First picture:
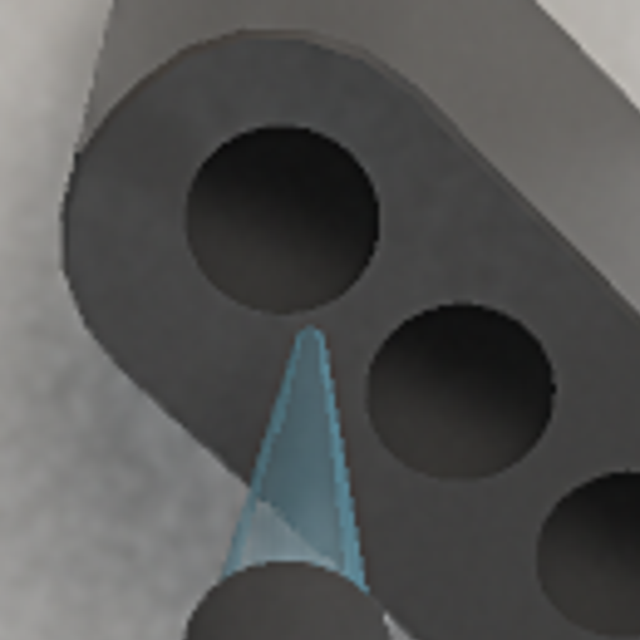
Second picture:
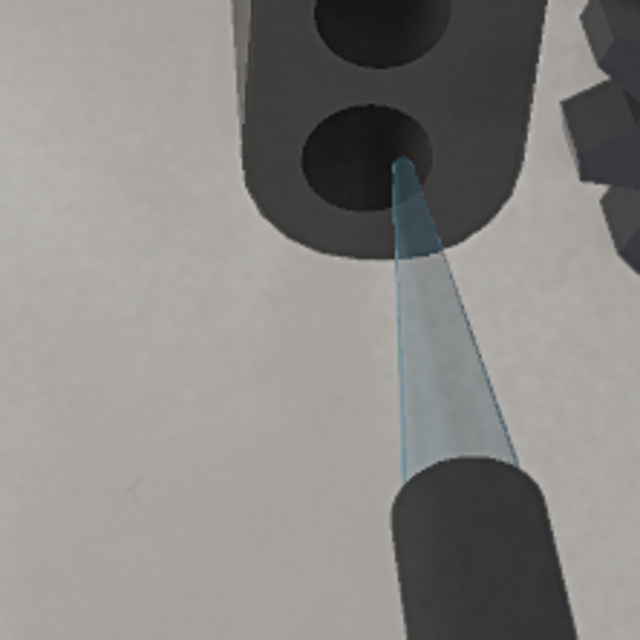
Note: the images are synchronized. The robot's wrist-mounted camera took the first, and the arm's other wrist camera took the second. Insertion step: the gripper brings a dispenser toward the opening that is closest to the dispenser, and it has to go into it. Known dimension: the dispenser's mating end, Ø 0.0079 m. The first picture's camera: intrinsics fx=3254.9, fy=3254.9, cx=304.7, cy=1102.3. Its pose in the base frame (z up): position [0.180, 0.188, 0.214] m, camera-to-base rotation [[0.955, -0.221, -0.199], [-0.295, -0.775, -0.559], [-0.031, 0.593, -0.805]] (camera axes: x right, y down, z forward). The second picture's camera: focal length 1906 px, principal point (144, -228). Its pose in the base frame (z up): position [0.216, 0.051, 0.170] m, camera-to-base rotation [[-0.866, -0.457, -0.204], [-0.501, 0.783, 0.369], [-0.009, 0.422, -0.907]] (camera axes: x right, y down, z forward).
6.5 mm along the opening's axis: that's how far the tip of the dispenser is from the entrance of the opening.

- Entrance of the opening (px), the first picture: (282, 221)
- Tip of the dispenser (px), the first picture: (310, 341)
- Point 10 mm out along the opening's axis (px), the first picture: (275, 292)
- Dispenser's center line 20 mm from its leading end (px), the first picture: (298, 504)
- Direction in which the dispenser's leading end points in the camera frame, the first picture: [0.03, -0.59, 0.80]
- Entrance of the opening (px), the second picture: (367, 159)
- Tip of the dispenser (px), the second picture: (402, 165)
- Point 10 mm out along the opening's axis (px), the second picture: (379, 236)
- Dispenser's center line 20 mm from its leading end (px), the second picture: (435, 341)
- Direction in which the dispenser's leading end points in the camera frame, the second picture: [0.01, -0.42, 0.91]
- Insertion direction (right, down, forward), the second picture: [0.01, -0.42, 0.91]
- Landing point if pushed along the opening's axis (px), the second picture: (393, 117)
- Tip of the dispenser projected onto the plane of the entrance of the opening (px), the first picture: (313, 295)
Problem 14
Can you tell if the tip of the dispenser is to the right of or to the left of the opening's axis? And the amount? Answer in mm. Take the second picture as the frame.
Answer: 2.7 mm right
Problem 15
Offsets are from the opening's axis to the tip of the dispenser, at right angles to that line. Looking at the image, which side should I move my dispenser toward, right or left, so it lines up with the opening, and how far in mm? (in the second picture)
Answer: Left, 2.7 mm
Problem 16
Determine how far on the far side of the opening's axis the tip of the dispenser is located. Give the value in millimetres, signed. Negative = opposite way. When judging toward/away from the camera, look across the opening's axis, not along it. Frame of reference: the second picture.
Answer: -3.7
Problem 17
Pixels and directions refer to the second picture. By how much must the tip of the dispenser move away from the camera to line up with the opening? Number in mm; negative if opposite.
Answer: +3.7
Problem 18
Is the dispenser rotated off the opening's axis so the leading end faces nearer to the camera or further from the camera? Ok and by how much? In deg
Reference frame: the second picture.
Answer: 0°
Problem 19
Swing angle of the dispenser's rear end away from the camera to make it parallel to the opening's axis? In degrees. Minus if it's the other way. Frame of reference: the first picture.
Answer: 0
